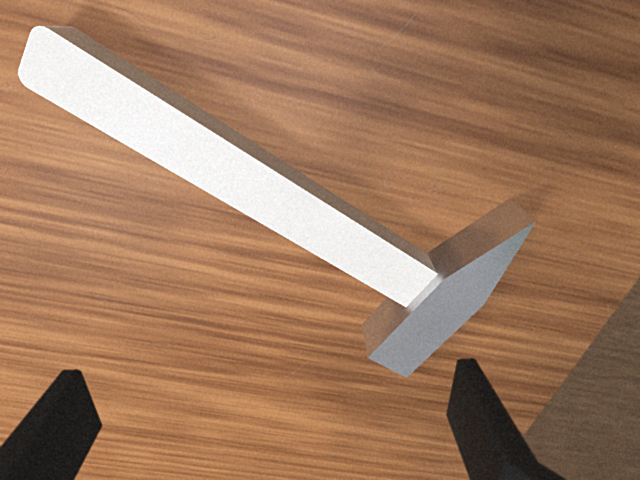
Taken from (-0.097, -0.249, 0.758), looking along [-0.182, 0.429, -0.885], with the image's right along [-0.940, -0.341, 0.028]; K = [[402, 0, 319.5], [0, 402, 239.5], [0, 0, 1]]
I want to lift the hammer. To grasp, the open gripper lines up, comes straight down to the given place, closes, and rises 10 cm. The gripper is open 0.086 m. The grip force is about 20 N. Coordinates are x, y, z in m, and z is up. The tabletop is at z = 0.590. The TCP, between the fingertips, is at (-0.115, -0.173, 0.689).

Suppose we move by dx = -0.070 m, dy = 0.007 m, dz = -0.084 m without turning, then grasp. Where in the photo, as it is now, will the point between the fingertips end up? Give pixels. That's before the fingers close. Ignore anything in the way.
(427, 291)

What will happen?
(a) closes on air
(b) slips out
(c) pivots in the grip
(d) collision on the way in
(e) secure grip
e

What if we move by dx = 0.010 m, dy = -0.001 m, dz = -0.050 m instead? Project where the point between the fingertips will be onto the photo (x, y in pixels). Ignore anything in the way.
(257, 269)
